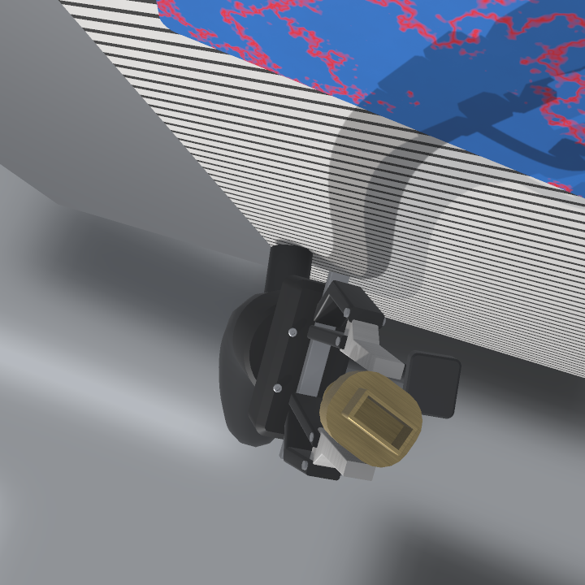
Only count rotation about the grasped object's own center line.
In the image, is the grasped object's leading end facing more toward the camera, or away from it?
toward
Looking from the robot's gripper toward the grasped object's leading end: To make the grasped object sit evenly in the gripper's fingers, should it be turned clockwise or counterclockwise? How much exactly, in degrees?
23° clockwise
